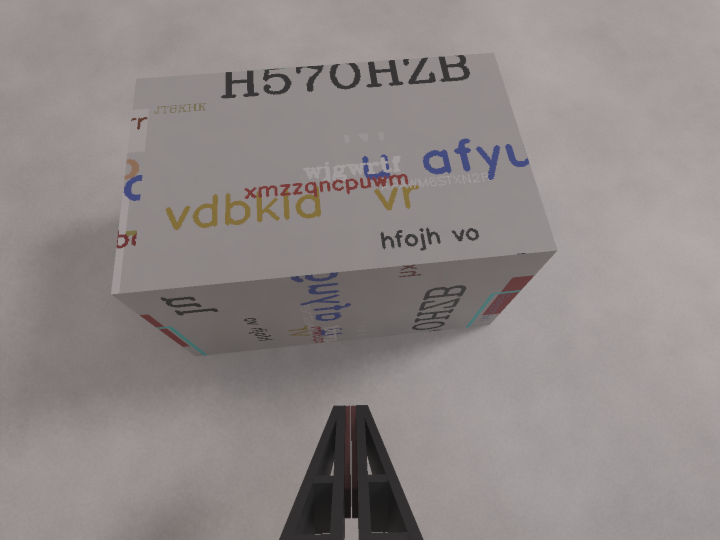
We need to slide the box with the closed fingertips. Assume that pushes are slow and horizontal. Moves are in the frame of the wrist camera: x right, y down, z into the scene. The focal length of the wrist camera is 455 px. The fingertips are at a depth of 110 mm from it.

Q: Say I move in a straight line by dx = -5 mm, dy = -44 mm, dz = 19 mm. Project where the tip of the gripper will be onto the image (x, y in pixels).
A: (334, 242)

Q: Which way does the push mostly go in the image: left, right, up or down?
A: up

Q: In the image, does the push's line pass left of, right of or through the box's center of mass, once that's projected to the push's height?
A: Through it

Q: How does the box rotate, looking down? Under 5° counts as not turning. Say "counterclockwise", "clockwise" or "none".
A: none

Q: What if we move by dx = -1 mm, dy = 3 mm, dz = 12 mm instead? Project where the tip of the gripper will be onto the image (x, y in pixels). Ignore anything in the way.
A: (349, 414)

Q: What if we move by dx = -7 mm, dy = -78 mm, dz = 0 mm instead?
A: (320, 95)

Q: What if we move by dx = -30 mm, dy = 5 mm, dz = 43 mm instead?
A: (265, 391)
